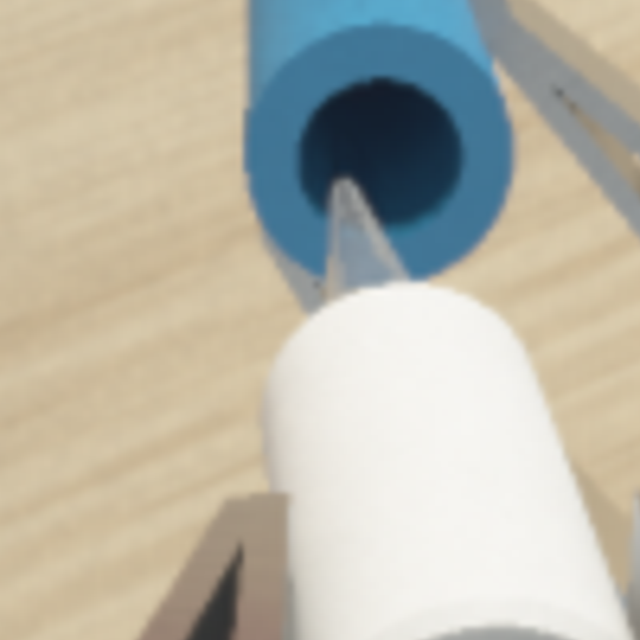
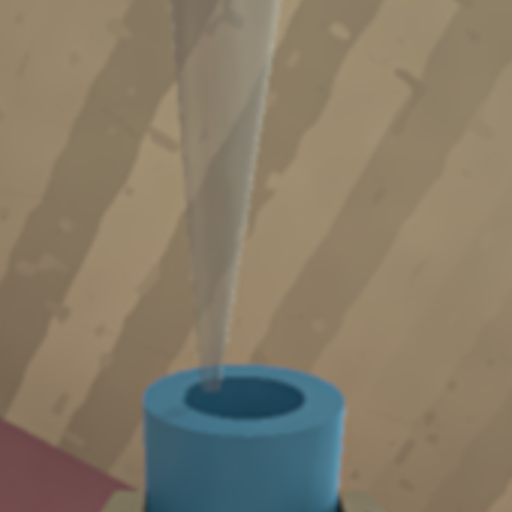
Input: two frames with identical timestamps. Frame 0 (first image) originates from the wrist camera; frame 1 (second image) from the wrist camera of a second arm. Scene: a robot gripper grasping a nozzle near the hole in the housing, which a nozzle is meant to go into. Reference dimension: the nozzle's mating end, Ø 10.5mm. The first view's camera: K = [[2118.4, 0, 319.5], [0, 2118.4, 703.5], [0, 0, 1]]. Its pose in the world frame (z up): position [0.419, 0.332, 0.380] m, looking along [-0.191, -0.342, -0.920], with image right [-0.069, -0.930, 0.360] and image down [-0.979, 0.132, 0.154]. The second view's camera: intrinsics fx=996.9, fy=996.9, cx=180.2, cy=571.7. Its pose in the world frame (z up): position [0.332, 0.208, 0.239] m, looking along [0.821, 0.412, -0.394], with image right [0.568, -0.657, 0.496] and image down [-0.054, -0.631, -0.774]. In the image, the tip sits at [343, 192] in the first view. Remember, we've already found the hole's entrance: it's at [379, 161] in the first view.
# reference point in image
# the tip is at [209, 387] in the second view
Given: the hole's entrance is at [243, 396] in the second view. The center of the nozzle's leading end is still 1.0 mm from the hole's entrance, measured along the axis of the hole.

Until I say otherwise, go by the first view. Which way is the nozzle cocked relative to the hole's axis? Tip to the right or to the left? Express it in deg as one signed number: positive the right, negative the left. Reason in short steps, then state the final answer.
Tip at [343, 192]
50 mm back along its center line: [414, 479]
If it were straight, that would be at [369, 460]
The difference has a component of 42.7 px to the right
At about 15.8 px/mm, that's 42.7 / 15.8 = 2.7 mm
Its tail end leans asin(2.7 / 50) = 3° that way, so its tip points to the left
Answer: -3

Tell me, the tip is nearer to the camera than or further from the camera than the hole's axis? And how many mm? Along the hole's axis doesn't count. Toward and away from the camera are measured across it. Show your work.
The first view: tip at [343, 192], hole at [379, 161]
The second view: tip at [209, 387], hole at [243, 396]
Let g be the gap along the axis, d the offset away from the first view's camera, and s the offset to the right in the first view
s ≈ -3.3 mm
In the first view it looks 2.0 mm out along the axis: 0.32 g + 0.95 d + 0.03 s = 2.0
In the second view it looks 0.9 mm out along the axis: 0.94 g - 0.3 d - 0.18 s = 0.9
Solving: g = 0.9 mm, d = 1.9 mm
Answer: 1.9 mm further

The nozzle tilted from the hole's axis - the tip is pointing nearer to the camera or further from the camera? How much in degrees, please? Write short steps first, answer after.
If it were straight, the nozzle would be seen about 19° from end-on
It's seen about 22° from end-on
Its tail end leans 22 - 19 = 3° further from the camera, so its tip points nearer to the camera
Answer: 3° nearer

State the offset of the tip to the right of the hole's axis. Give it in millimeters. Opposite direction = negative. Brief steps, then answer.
Tip at [343, 192], hole at [379, 161]
Gap along the axis ≈ 1.0 mm
Pushed straight in, it lands at [343, 188]
Its miss has a component of 39.3 px to the left
Scale that way ≈ 12.05 px/mm
Offset = 39.3 / 12.05 = 3.3 mm
Answer: -3.3
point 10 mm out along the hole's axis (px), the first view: [385, 202]
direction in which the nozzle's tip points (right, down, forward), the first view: [-0.08, -0.56, 0.82]
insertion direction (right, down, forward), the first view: [-0.02, -0.54, 0.84]
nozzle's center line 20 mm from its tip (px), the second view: [217, 201]
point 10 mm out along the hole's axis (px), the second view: [246, 307]
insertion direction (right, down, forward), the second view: [0.00, 0.86, 0.51]
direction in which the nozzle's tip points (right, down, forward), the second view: [-0.02, 0.83, 0.56]
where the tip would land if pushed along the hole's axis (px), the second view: [209, 396]
